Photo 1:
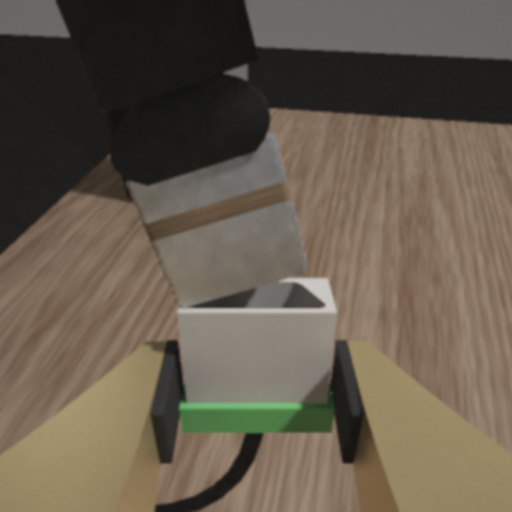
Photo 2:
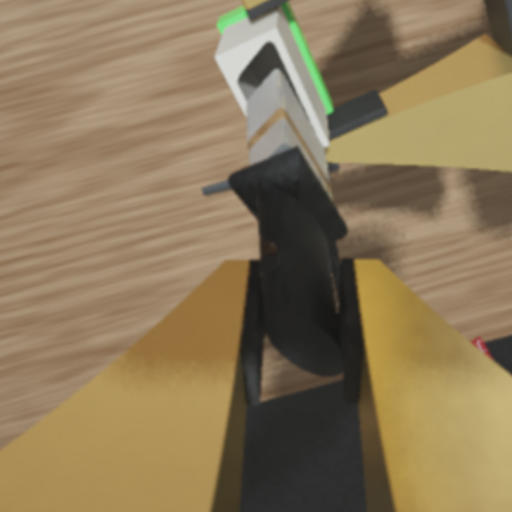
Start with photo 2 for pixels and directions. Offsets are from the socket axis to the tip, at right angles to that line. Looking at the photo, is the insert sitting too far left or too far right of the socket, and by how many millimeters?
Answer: Too far right, 2.0 mm
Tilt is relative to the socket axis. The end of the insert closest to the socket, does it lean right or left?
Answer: It leans left.
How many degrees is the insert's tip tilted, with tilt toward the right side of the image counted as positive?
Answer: -6°
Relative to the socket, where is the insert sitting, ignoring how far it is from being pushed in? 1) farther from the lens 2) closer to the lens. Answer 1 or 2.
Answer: 1
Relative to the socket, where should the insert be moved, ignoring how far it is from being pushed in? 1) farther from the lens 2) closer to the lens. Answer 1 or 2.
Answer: 2
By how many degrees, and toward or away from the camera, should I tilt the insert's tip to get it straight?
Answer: 15 degrees, away from the camera.
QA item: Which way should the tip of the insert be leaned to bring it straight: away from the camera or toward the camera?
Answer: The tip should be leaned 15° away from the camera.
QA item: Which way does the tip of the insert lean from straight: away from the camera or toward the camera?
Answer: The tip leans 15° toward the camera.
